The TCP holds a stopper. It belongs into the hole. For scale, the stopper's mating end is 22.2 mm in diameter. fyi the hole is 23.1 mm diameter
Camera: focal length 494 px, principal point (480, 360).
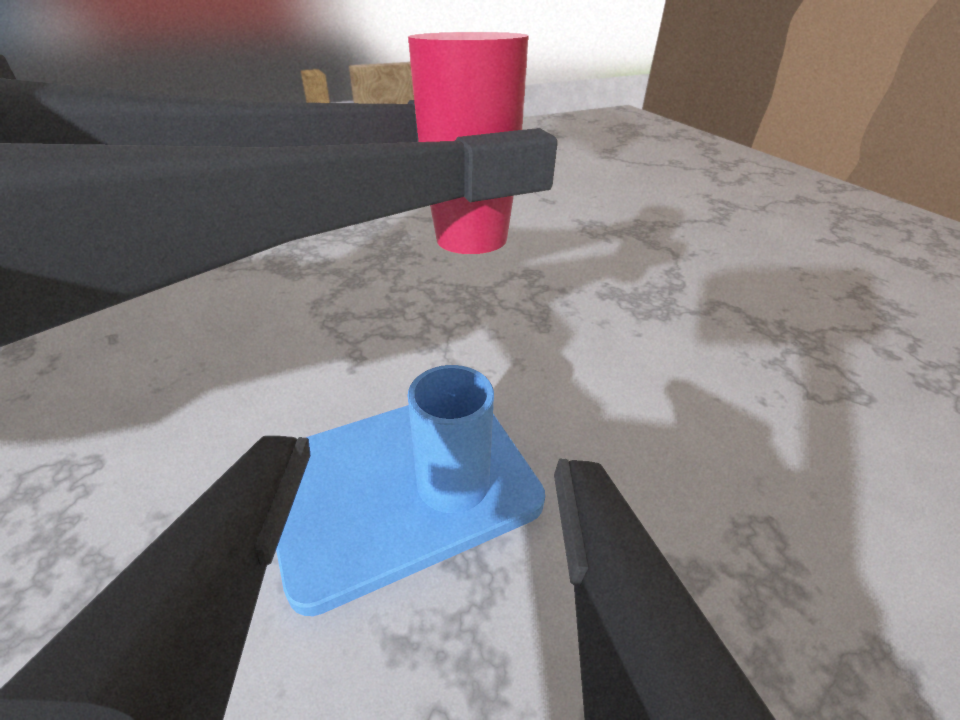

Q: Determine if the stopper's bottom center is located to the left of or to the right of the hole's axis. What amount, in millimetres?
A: right, 6 mm
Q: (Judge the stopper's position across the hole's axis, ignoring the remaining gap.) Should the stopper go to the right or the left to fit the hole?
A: It should go to the left.
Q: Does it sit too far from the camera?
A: No.
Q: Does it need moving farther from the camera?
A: Yes.
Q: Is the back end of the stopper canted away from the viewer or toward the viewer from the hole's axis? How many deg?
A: away, 3 degrees
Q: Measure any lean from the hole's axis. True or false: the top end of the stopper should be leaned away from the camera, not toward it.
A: False
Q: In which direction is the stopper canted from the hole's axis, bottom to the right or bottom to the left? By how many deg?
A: right, 1 degree
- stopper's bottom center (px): (471, 239)
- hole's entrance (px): (450, 392)
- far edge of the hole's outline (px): (451, 368)
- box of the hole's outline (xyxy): [414, 368, 487, 418]
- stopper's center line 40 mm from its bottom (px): (468, 46)
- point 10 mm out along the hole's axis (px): (450, 368)
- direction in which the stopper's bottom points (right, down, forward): [0.01, 0.80, 0.60]
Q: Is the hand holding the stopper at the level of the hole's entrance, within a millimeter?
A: no
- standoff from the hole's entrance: 53 mm
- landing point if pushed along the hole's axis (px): (470, 395)
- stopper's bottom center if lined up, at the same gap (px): (447, 236)
